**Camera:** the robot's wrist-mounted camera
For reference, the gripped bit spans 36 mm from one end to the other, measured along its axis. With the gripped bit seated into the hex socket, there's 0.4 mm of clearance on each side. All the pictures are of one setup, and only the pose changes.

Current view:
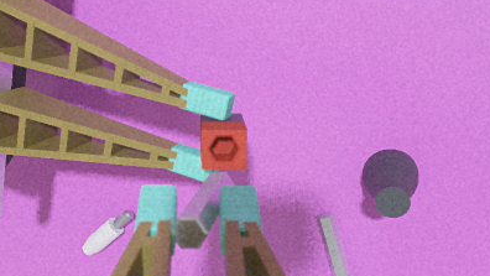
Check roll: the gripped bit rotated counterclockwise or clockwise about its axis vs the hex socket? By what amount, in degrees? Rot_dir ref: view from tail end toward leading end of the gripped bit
4° counterclockwise
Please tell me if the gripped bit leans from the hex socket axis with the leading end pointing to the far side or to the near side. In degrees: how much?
4° to the far side
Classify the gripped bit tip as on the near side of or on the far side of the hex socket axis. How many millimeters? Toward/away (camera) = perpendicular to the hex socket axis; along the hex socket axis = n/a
3.1 mm to the far side
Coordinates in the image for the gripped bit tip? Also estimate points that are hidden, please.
(219, 184)
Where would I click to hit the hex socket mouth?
(223, 149)

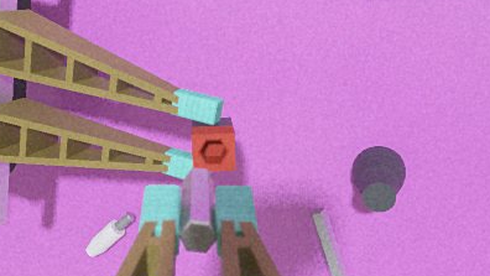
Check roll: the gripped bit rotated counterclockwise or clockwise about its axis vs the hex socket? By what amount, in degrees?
8° clockwise
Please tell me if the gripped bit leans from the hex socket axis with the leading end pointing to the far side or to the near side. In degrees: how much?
0°
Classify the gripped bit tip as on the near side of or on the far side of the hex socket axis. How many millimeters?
1.1 mm to the near side
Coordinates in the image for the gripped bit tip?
(198, 180)
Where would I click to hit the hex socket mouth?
(213, 152)

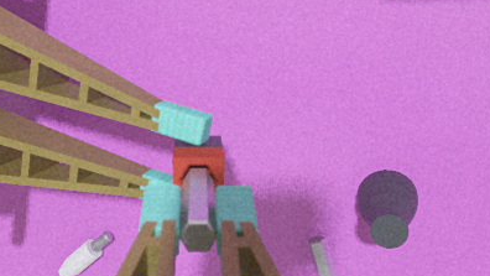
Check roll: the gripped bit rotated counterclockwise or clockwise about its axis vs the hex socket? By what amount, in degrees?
0°
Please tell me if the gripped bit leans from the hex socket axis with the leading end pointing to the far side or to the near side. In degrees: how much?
0°
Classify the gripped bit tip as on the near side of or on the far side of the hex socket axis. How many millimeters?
0.0 mm
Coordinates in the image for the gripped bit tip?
(198, 180)
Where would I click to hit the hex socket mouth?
(198, 180)

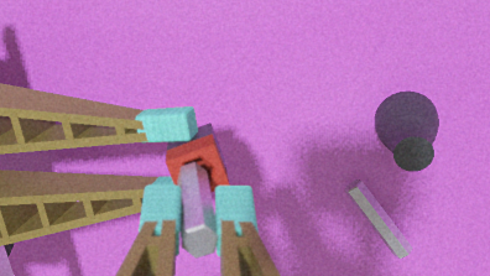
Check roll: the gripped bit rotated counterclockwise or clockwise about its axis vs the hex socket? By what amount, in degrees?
2° clockwise
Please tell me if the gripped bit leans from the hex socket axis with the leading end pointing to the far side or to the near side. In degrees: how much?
3° to the near side
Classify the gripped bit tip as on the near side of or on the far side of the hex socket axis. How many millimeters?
0.2 mm to the far side
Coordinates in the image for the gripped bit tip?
(191, 175)
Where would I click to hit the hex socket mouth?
(197, 174)

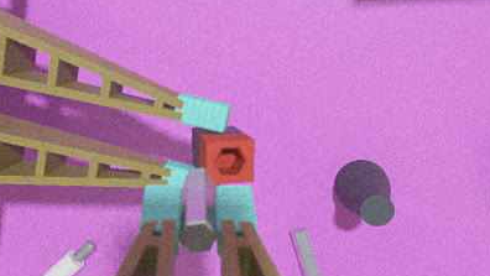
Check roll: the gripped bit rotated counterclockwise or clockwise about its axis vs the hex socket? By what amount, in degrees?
8° counterclockwise
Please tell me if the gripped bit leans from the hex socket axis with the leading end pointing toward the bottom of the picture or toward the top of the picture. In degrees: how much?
3° up
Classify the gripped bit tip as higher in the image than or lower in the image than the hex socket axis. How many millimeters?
2.5 mm lower
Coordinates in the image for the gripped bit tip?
(198, 180)
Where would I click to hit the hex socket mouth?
(230, 162)

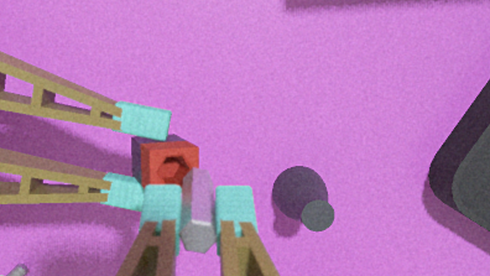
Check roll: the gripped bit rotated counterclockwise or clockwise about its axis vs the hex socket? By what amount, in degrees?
11° clockwise
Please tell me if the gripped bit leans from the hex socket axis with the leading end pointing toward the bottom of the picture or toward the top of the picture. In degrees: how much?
5° up
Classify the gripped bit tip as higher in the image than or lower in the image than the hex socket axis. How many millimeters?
2.1 mm lower
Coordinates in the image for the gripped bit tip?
(198, 180)
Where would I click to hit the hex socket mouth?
(175, 171)

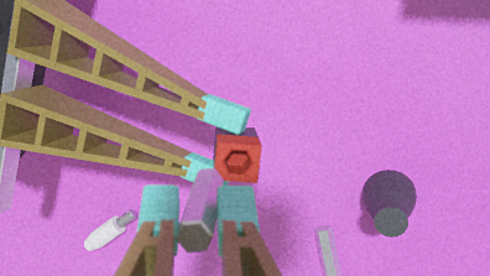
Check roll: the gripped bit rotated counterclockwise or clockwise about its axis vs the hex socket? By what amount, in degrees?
12° counterclockwise
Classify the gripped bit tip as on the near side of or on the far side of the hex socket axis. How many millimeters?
4.8 mm to the near side
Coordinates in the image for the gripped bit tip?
(208, 180)
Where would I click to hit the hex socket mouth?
(238, 163)

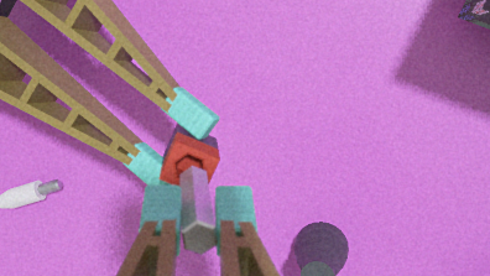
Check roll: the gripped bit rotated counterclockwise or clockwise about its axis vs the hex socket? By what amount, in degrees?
2° counterclockwise
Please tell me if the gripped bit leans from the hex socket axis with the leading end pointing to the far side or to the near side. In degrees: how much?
1° to the near side
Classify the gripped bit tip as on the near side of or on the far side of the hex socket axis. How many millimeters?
0.8 mm to the near side
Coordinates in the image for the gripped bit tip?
(194, 179)
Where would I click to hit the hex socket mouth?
(189, 169)
